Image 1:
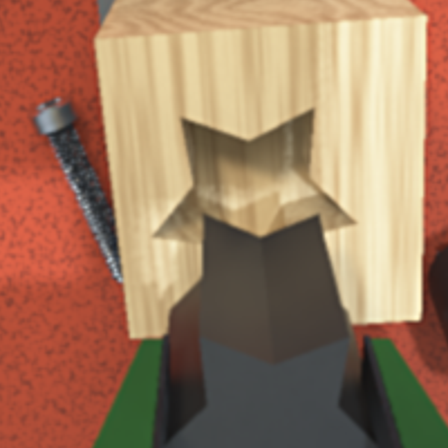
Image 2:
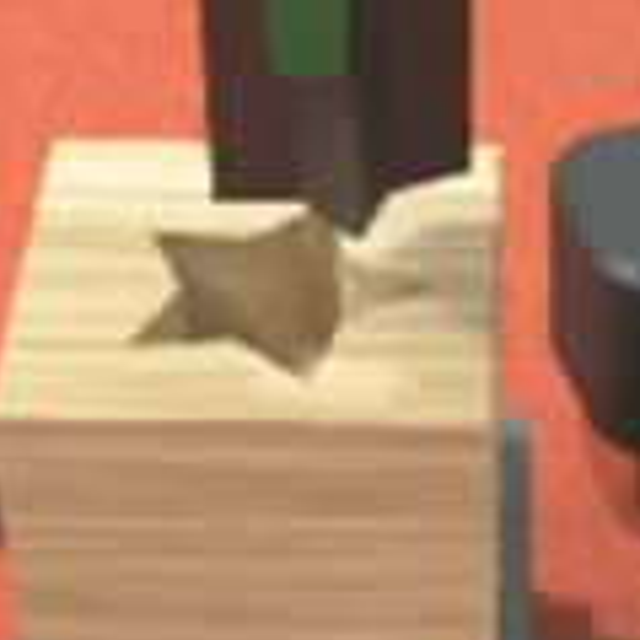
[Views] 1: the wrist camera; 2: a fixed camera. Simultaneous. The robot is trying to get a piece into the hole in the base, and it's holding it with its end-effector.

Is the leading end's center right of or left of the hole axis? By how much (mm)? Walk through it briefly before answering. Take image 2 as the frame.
Leading end at [335, 164], hole at [271, 288]
Gap along the axis ≈ 18.2 mm
Pushed straight in, it lands at [342, 289]
Its miss has a component of 71.1 px right
Scale that way ≈ 8.23 px/mm
Offset = 71.1 / 8.23 = 8.6 mm
=> Right, 8.6 mm
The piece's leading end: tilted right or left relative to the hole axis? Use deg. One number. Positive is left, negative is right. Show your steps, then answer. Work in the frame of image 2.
Leading end at [335, 164]
10 mm back along its center line: [333, 93]
If it were straight, that would be at [331, 92]
The difference has a component of 1.7 px right
At about 8.71 px/mm, that's 1.7 / 8.71 = 0.2 mm
Its tail end leans asin(0.2 / 10) = 1° that way, so its leading end points left
=> 1
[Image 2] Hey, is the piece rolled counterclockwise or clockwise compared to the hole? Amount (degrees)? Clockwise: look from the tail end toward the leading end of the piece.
Clockwise, 4 degrees
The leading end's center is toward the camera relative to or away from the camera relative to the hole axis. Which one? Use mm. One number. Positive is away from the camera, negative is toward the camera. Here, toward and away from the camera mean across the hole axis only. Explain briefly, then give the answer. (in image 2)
Image 2: leading end at [335, 164], hole at [271, 288]
Image 1: leading end at [259, 284], hole at [252, 199]
Let g be the gap along the axis, d the offset away from image 2's camera, and s the offset to the right in image 2
s ≈ 8.6 mm
In image 2 it looks 13.9 mm out along the axis: 0.8 g + 0.6 d - 0.01 s = 13.9
In image 1 it looks -0.6 mm across the axis (right is positive): 1.0 d + 0.05 s = -0.6
Solving: g = 18.3 mm, d = -1.0 mm
=> -1.0
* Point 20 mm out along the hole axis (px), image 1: [257, 241]
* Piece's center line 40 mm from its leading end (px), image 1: [271, 419]
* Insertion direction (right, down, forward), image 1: [-0.01, -0.41, 0.91]
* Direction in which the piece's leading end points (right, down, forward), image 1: [0.00, -0.43, 0.90]
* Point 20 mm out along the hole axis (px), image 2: [260, 151]
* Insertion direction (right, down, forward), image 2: [-0.02, 0.75, 0.66]
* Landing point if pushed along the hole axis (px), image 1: [254, 242]
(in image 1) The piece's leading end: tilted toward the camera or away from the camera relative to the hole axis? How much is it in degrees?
Toward, 1 degree
